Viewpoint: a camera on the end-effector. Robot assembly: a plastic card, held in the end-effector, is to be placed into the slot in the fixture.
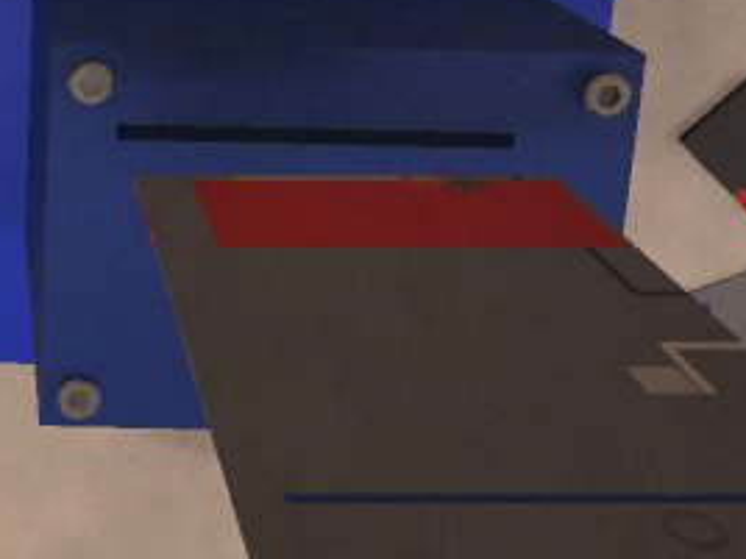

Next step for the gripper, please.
It's lined up and straight, so guide it straight in.
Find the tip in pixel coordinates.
(344,177)
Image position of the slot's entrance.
(315,136)
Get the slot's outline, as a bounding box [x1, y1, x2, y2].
[117, 124, 514, 148]
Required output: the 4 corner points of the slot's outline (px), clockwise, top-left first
(118,124), (514,133), (512,148), (117,139)
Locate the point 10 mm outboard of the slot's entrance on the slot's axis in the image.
(336,165)
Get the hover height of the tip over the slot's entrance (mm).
14.1
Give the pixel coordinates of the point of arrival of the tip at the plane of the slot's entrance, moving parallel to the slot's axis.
(314,135)
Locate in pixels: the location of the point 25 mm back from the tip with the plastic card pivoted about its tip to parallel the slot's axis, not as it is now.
(413,275)
